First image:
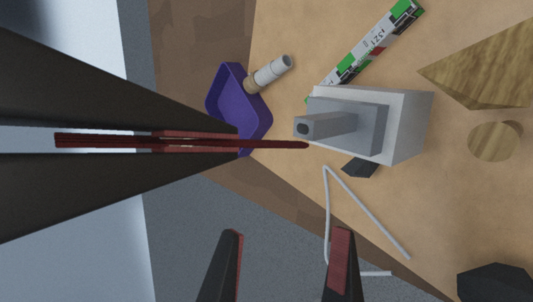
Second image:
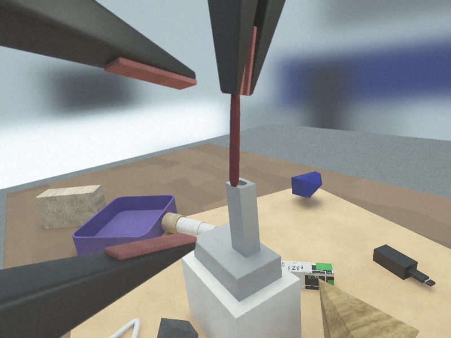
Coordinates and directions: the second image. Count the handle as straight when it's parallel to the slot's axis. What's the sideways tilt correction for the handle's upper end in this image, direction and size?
Left, 6°

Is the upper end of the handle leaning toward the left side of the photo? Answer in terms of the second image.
No

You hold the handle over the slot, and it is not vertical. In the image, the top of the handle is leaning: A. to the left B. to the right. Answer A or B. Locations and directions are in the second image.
B

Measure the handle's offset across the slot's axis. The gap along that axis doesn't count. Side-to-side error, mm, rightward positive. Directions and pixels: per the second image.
-4.5 mm

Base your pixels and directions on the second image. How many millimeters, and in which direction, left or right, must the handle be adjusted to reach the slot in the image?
4.5 mm, right

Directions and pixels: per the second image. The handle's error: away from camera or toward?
Toward the camera.

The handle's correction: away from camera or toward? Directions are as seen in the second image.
Away from the camera.

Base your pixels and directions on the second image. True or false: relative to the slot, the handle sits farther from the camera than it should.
False

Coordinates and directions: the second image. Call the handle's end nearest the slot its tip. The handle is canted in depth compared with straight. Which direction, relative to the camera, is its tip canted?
Toward the camera
